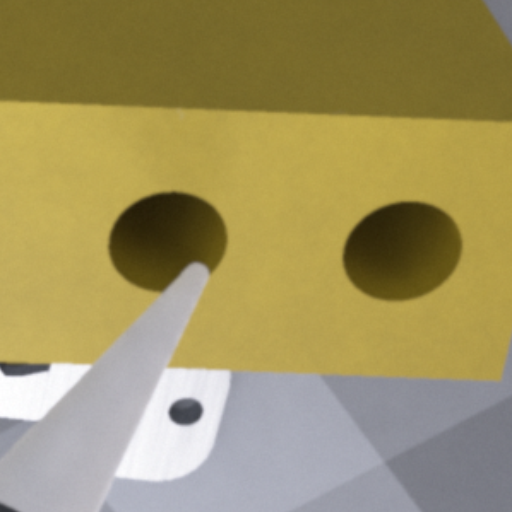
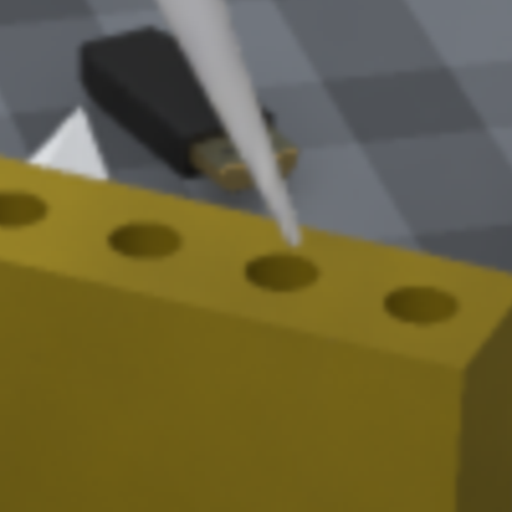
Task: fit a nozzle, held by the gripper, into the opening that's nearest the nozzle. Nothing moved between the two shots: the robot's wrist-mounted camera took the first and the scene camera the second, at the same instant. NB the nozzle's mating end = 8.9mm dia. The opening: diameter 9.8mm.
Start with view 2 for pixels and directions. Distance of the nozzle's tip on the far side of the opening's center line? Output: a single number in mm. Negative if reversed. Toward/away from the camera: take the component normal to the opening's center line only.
-1
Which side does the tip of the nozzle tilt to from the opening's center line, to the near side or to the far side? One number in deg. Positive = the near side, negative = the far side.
11
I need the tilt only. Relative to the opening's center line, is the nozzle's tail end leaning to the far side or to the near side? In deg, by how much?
11 degrees to the far side
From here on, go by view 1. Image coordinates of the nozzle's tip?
x=198, y=272
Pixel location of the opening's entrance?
x=167, y=242
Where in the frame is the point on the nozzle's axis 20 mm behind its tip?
x=109, y=400
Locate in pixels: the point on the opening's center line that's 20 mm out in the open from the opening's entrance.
x=204, y=387
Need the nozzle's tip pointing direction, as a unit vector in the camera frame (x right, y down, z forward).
[0.45, -0.40, 0.80]
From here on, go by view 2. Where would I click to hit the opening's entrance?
x=281, y=272
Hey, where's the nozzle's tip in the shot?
x=296, y=243
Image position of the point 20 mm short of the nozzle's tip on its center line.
x=235, y=103
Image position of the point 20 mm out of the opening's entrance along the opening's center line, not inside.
x=286, y=134
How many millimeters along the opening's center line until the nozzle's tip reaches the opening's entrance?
5 mm
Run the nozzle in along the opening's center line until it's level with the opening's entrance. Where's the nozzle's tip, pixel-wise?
x=295, y=274
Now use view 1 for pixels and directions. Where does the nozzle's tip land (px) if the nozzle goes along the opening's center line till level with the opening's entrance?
x=189, y=241
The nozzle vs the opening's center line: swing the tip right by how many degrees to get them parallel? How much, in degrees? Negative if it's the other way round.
-25
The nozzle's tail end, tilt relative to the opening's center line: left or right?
left
